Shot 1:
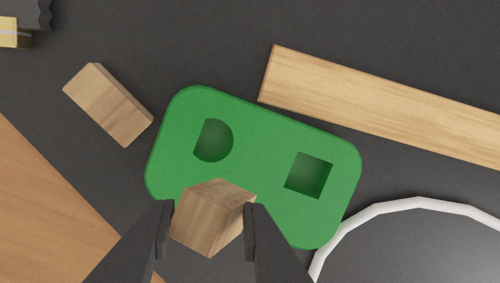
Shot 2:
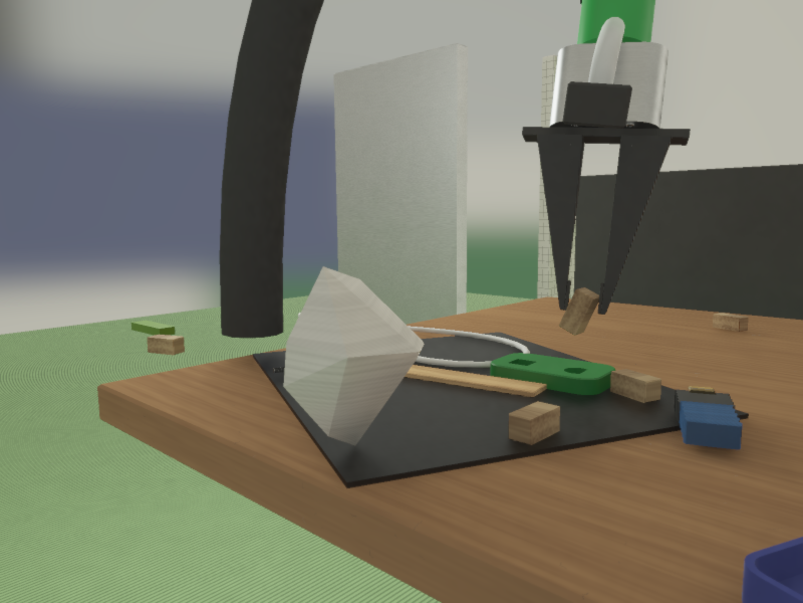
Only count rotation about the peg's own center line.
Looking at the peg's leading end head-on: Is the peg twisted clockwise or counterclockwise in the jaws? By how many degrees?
21° counterclockwise
